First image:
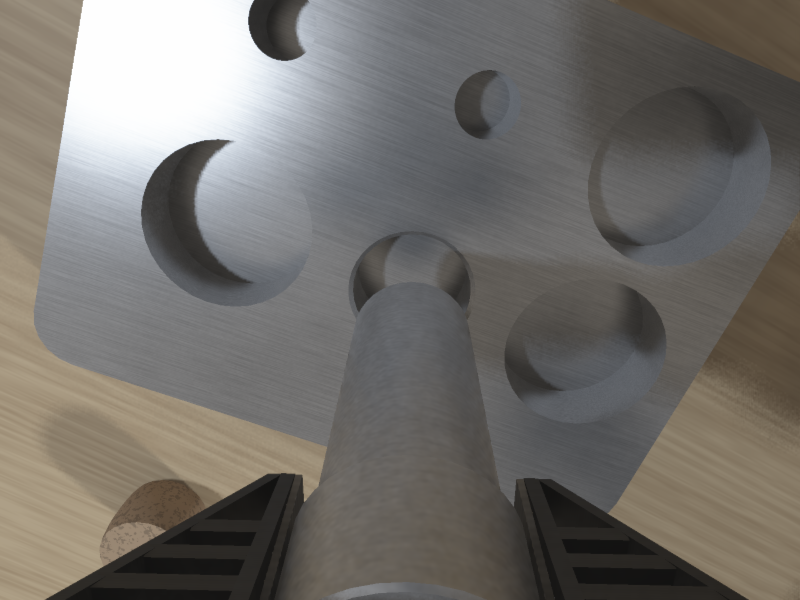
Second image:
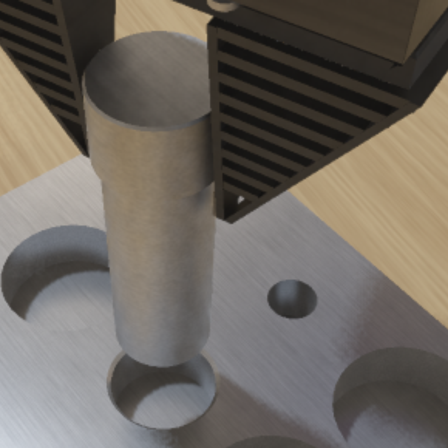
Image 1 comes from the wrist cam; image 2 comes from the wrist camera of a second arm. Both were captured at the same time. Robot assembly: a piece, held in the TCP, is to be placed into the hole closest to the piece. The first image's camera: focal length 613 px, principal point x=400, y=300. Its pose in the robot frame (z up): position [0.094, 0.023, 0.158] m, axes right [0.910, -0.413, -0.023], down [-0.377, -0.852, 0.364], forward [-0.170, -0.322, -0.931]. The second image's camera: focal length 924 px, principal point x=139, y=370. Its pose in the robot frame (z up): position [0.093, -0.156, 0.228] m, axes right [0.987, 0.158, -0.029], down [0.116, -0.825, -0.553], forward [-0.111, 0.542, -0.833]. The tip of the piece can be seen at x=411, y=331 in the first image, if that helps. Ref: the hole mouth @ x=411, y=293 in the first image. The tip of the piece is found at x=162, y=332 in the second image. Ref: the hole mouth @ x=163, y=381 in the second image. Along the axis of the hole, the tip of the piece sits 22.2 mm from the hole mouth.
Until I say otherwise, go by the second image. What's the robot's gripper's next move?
It's lined up and straight, so push it straight in.
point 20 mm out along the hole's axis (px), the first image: x=411, y=327
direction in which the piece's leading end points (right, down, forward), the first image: [0.02, -0.37, 0.93]
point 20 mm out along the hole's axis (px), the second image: x=162, y=337
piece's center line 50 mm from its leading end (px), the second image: x=159, y=186
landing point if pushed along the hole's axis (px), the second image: x=163, y=381
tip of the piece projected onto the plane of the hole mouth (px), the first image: x=412, y=293
